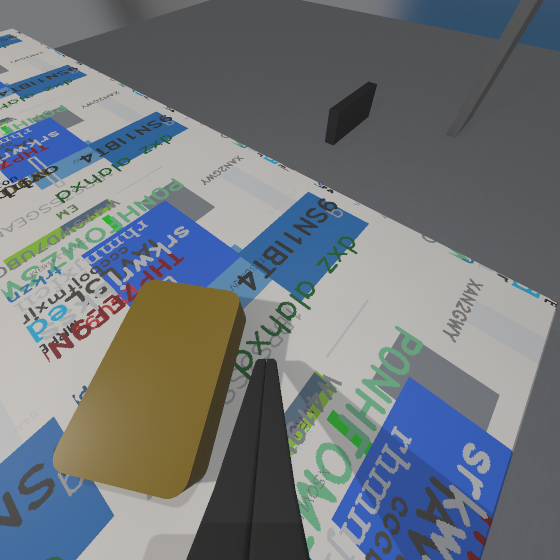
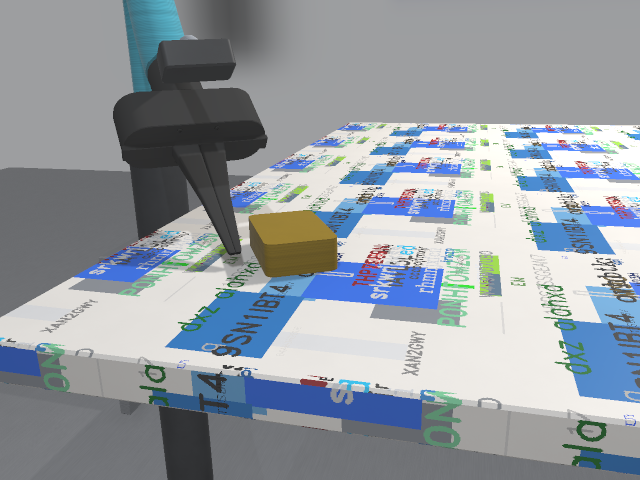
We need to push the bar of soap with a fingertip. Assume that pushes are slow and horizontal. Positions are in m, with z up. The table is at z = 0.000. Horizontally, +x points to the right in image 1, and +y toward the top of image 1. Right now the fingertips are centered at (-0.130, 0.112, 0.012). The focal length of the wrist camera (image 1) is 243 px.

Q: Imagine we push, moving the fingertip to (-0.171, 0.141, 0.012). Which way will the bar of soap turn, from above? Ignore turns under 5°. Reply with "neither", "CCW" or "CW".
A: CCW
